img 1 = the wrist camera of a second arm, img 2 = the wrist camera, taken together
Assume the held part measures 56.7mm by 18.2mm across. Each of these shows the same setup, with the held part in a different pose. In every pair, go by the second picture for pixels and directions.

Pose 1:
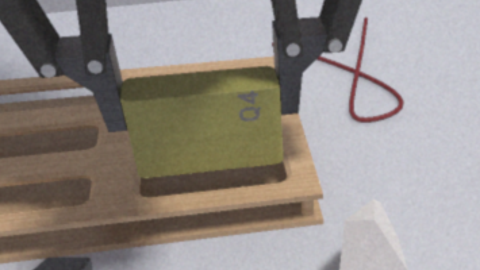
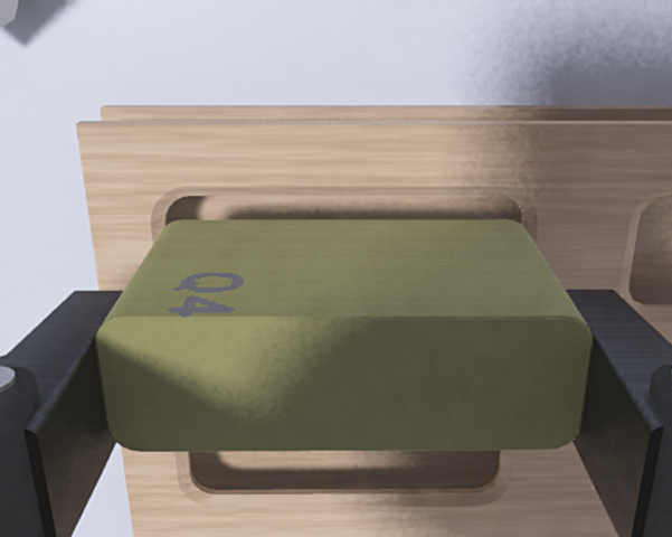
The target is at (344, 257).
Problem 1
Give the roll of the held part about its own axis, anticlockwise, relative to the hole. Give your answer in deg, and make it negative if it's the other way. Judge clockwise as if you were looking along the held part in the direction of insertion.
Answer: 0

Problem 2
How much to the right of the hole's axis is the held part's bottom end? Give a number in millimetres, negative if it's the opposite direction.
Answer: 0

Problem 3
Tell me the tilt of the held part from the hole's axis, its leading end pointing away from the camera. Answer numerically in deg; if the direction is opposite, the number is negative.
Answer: 0

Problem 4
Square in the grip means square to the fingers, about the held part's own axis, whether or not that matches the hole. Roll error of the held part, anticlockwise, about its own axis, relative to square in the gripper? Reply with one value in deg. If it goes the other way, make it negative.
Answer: 0

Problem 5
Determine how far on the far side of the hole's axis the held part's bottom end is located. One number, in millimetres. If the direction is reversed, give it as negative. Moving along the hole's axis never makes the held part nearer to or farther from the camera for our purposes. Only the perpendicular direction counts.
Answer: 0
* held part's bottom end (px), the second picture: (344, 273)
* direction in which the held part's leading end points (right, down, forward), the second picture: [-0.01, -0.39, 0.92]

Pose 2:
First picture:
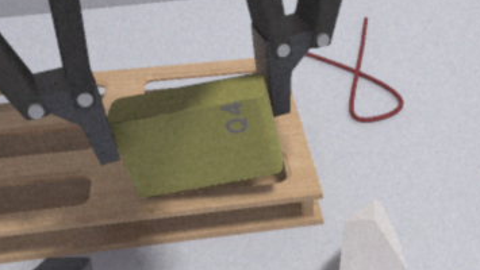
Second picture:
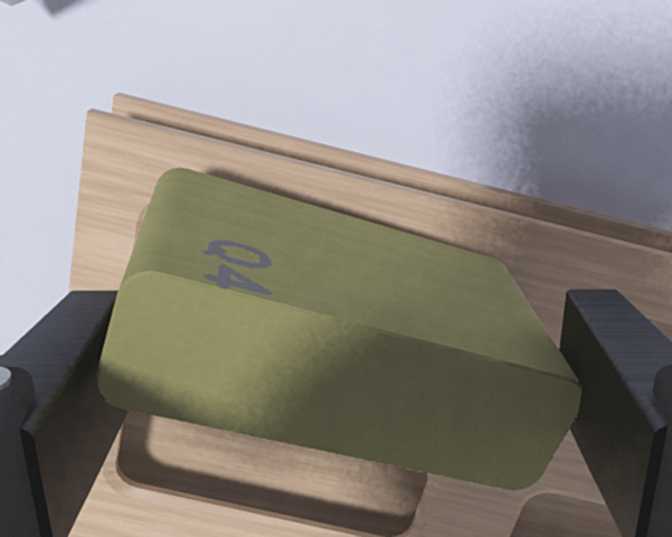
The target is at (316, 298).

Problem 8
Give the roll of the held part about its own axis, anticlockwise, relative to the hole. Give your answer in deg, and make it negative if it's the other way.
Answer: -6

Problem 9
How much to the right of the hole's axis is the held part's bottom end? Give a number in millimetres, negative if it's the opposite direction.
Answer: 1

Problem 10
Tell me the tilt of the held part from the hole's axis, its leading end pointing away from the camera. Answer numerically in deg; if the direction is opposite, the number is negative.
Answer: -1

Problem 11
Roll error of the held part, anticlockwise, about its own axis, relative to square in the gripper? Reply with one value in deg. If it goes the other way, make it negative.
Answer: -20

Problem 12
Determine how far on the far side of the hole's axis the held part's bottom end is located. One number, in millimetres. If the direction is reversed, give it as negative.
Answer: -9
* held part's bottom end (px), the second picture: (329, 266)
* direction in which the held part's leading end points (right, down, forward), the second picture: [-0.11, -0.44, 0.89]

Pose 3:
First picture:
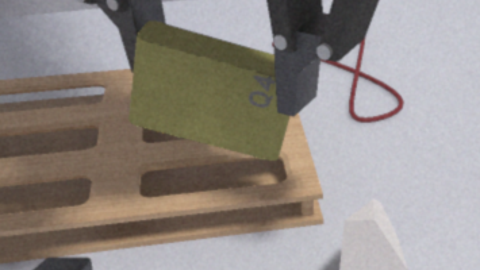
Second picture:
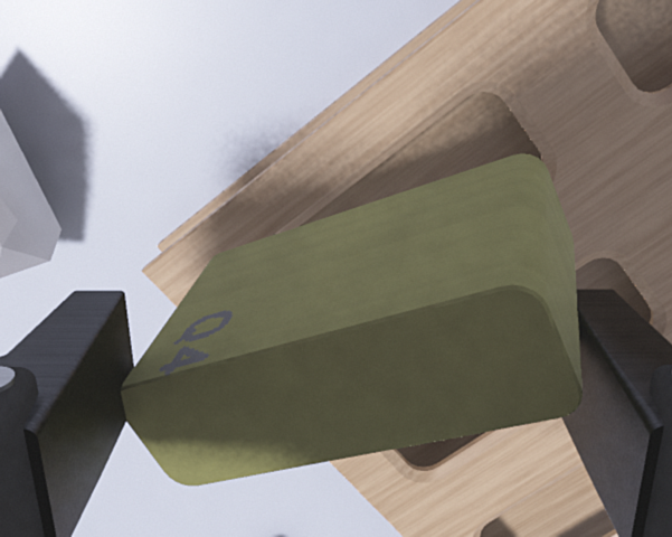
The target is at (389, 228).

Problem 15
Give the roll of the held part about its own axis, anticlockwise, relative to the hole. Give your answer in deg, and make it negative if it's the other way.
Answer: -14

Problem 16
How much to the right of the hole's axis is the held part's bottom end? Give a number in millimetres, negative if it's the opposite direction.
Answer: -2

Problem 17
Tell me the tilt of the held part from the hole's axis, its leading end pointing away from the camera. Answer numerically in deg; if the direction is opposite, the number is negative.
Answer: -8

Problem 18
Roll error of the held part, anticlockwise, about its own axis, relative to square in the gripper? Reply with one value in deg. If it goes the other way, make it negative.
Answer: 26

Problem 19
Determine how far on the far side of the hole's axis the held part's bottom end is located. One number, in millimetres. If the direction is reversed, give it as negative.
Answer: -4
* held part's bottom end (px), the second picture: (378, 257)
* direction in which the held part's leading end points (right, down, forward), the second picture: [0.21, -0.52, 0.83]

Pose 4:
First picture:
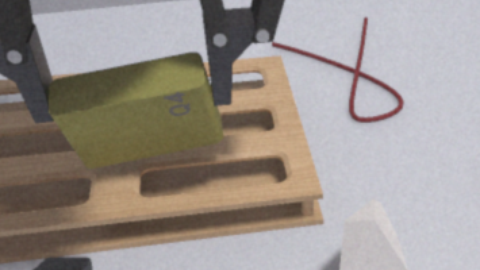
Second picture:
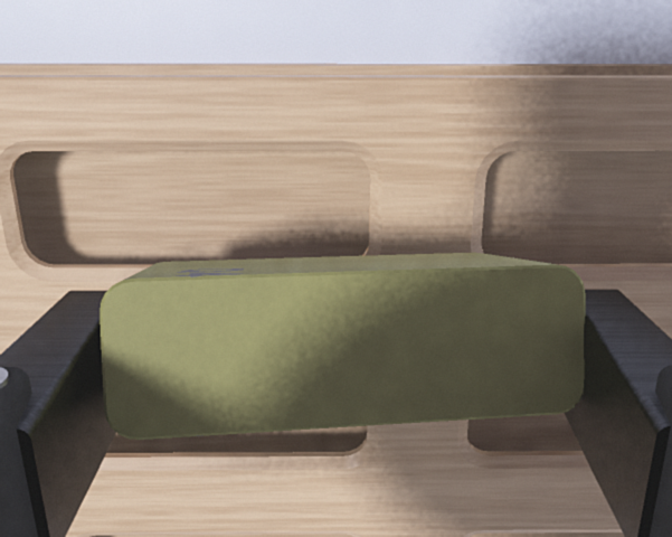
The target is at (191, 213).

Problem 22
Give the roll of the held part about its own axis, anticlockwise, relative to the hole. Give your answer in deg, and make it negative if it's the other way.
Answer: 0

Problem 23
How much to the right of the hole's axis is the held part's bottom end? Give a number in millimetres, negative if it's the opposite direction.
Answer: 25

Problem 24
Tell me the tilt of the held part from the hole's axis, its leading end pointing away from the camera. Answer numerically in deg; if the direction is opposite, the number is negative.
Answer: 20

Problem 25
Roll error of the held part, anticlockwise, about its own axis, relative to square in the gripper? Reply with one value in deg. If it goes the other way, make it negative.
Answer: 1

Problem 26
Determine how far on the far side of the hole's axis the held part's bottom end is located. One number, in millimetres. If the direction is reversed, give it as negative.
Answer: 6
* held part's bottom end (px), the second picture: (325, 313)
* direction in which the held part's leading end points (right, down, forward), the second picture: [-0.14, -0.06, 0.99]

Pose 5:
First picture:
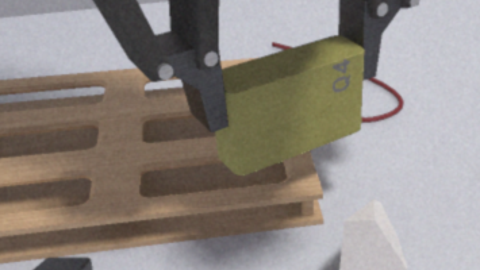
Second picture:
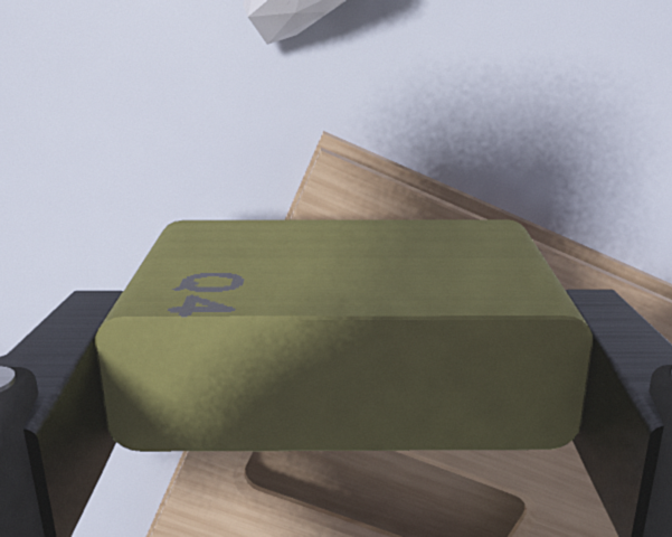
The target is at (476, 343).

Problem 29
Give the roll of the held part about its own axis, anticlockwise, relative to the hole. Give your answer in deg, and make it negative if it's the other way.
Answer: 24

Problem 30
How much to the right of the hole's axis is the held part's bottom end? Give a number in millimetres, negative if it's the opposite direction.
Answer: -20

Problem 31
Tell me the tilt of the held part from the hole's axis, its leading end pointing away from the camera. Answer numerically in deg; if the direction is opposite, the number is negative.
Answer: 0

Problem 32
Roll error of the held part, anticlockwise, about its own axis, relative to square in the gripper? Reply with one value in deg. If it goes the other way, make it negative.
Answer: 0

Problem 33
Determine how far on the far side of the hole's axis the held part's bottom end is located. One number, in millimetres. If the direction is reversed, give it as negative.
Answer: -26
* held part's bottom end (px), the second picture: (344, 274)
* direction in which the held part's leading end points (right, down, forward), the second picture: [-0.01, -0.38, 0.92]

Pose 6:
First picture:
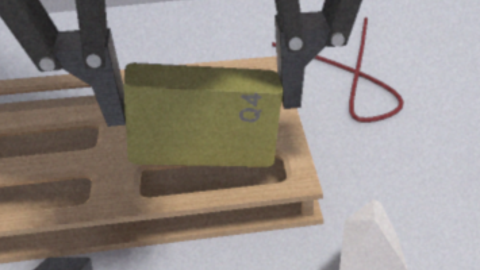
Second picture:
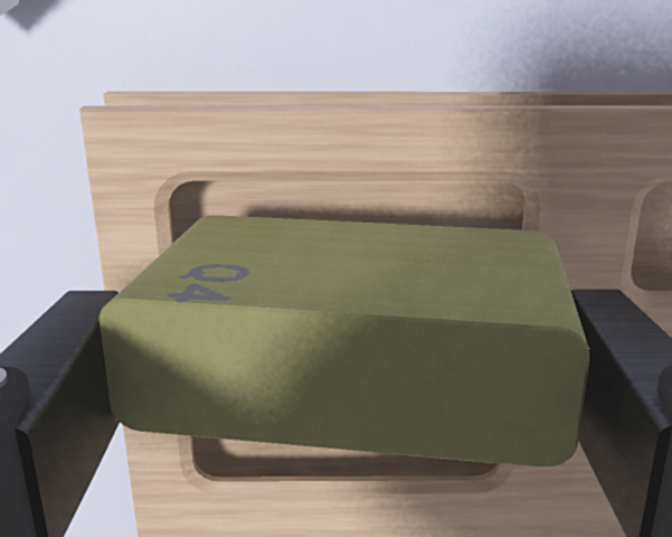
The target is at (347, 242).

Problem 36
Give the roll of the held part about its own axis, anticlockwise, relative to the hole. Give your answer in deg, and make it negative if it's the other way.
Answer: 0

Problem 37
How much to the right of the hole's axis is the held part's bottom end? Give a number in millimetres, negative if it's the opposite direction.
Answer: 3

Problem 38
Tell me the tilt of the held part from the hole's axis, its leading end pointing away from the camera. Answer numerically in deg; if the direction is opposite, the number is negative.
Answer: 2

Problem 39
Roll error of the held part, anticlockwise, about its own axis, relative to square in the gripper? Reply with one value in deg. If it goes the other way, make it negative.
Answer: 0

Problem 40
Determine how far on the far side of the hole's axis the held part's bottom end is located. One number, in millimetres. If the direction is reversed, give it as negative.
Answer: 3
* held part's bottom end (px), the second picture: (368, 277)
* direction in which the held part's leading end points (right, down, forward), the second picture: [0.14, -0.36, 0.92]
